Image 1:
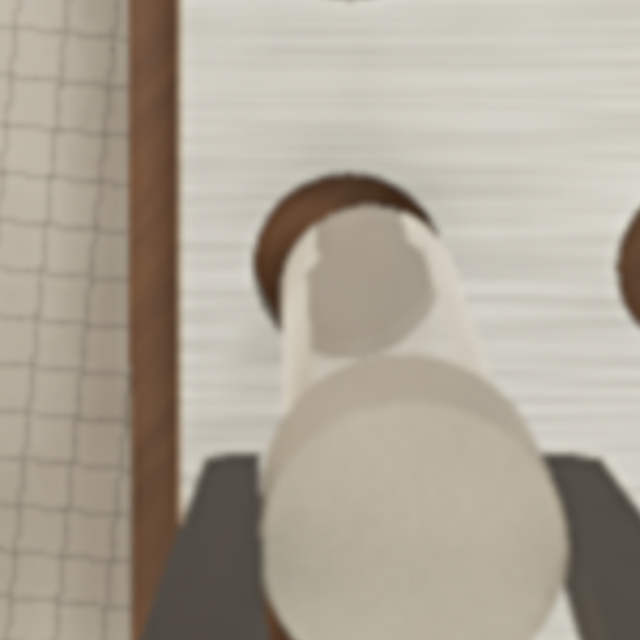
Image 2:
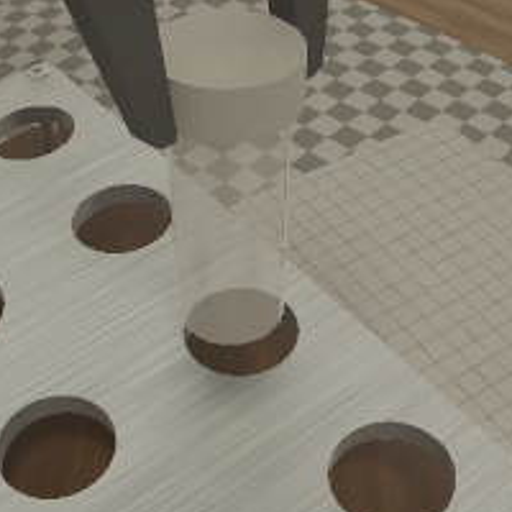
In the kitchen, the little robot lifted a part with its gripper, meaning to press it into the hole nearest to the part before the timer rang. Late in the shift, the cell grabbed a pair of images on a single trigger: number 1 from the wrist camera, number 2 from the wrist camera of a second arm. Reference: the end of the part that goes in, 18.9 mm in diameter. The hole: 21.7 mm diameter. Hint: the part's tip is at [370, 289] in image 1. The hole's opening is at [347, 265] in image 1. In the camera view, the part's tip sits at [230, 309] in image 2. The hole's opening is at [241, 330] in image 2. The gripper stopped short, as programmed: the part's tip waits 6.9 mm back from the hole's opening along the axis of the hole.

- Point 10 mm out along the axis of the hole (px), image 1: [355, 297]
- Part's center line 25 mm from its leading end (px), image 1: [386, 385]
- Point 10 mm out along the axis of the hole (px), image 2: [239, 293]
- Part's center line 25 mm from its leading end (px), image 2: [229, 202]
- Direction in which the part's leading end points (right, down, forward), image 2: [-0.01, 0.63, 0.78]
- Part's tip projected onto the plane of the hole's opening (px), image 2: [232, 334]
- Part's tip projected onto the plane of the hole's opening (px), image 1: [364, 267]

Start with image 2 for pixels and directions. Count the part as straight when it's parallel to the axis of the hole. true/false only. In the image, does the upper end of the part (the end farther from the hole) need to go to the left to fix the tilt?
true

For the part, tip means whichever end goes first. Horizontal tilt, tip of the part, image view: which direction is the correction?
Right

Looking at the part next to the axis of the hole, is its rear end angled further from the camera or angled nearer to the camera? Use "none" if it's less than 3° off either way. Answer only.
none
